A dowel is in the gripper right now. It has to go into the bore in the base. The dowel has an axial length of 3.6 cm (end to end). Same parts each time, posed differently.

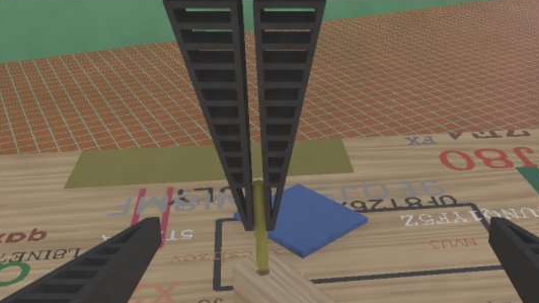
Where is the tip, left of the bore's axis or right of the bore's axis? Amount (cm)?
0.00 cm
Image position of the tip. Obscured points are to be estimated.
x=263, y=269
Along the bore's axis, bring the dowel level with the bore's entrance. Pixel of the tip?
x=263, y=271

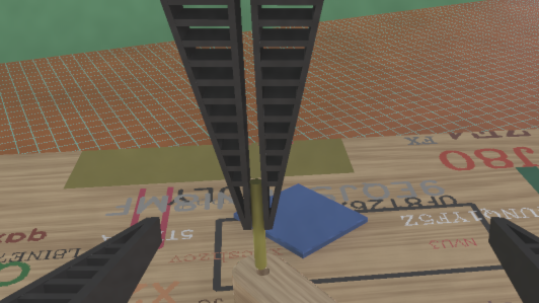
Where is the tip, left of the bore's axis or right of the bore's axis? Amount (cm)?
left, 0.06 cm
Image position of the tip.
x=261, y=268
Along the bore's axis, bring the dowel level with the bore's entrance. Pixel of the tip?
x=261, y=273

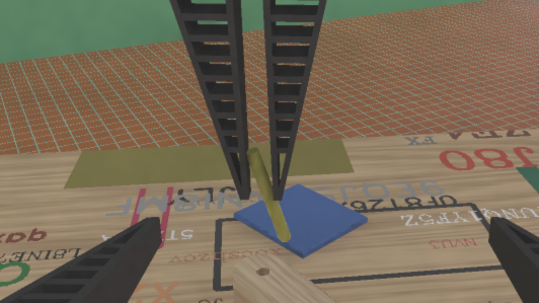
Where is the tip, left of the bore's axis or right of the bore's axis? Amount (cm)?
right, 0.88 cm
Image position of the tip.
x=286, y=240
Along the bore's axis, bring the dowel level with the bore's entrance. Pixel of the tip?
x=287, y=278

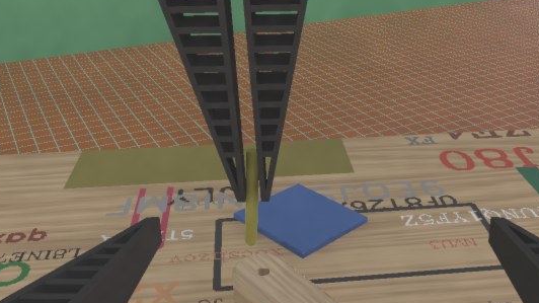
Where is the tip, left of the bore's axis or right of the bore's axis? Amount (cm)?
left, 0.38 cm
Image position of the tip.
x=250, y=244
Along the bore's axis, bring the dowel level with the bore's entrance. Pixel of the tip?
x=252, y=270

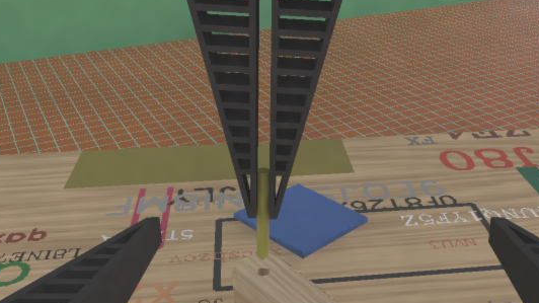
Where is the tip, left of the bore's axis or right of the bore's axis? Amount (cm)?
right, 0.01 cm
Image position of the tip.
x=262, y=258
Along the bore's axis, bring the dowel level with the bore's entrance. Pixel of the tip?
x=263, y=268

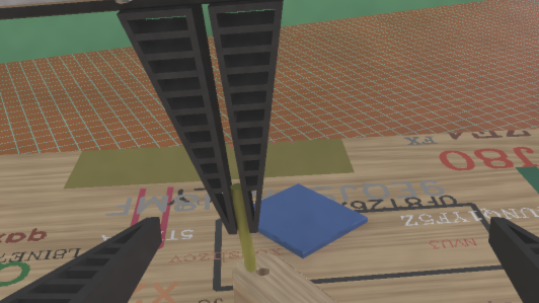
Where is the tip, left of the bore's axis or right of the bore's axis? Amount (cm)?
left, 0.41 cm
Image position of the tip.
x=251, y=270
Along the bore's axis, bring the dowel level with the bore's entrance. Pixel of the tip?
x=251, y=272

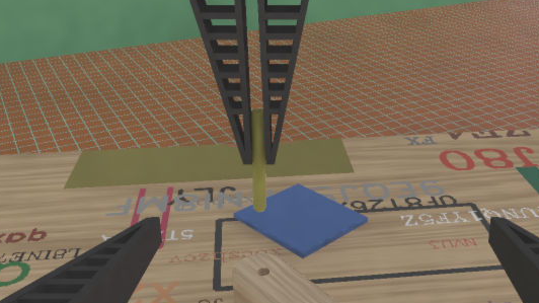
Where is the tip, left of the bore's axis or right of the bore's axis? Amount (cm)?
0.00 cm
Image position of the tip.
x=259, y=211
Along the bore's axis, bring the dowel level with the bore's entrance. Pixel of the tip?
x=263, y=271

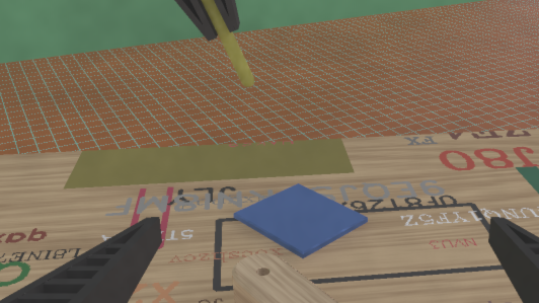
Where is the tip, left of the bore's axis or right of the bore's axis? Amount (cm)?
left, 0.06 cm
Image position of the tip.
x=250, y=86
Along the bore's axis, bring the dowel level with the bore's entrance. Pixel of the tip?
x=260, y=258
